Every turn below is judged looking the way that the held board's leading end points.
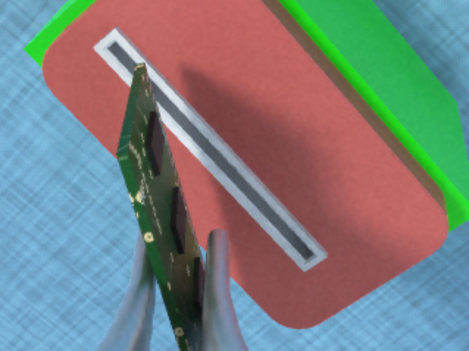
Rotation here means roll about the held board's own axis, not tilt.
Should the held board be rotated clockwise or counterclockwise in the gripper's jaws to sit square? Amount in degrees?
19° clockwise

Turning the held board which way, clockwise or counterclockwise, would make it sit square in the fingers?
Clockwise
